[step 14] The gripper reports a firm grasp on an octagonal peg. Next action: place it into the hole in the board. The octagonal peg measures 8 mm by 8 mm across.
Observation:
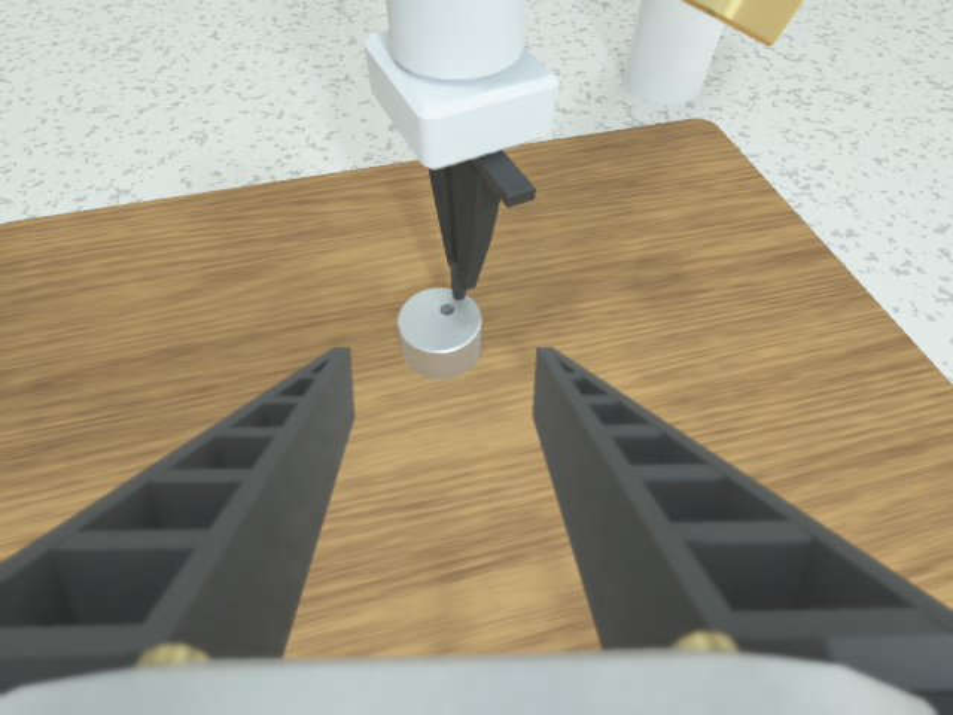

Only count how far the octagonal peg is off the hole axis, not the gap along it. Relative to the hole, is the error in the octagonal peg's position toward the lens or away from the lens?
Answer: Away from the lens
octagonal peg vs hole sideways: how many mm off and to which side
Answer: 7.7 mm, right
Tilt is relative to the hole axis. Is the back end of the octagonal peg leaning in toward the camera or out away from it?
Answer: toward
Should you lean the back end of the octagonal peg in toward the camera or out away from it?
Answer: away
